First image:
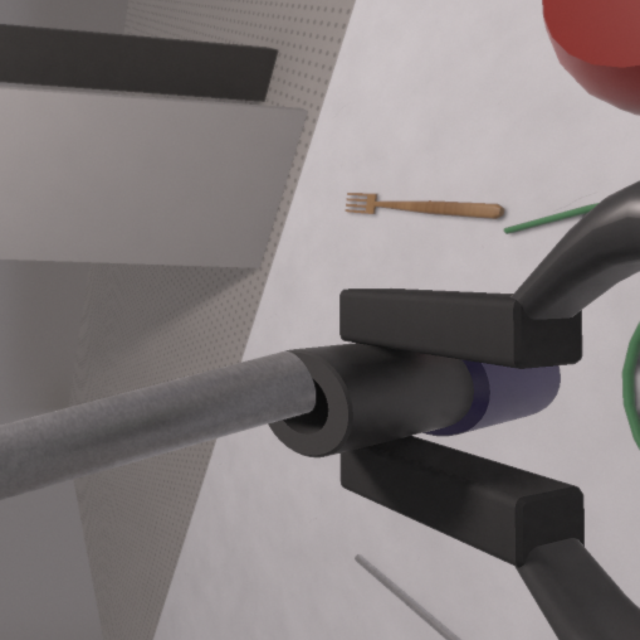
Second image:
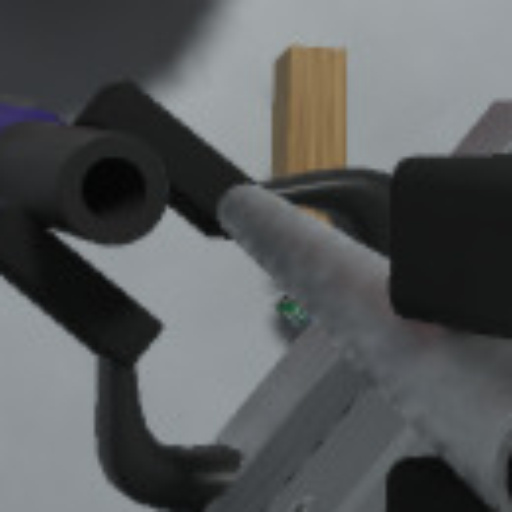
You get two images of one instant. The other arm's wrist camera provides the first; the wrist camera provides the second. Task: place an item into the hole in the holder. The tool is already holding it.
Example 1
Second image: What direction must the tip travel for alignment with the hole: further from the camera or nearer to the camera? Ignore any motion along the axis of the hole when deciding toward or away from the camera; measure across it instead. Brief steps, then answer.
The second image: tip at [249, 213], hole at [113, 189]
The first image: tip at [294, 381], hole at [300, 402]
Let g be the gap along the axis, d the offset away from the second image's camera, and s the offset downward in the second image
s ≈ -1.1 mm
In the second image it looks 15.9 mm out along the axis: 0.38 g + 0.92 d + 0.01 s = 15.9
In the first image it looks -0.1 mm out along the axis: 0.63 g - 0.77 d - 0.09 s = -0.1
Solving: g = 13.8 mm, d = 11.6 mm
Final answer: nearer
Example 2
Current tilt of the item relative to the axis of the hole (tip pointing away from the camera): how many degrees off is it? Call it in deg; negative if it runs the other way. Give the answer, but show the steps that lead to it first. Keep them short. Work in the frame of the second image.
If it were straight, the item would be seen about 27° from end-on
It's seen about 6° from end-on
Its back end leans 27 - 6 = 21° nearer to the camera, so its tip points further from the camera
Final answer: 21
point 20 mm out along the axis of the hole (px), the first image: [195, 420]
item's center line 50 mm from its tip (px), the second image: [295, 249]
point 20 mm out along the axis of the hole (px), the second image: [180, 205]
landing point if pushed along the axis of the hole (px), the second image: [198, 201]
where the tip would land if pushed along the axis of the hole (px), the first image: [367, 371]
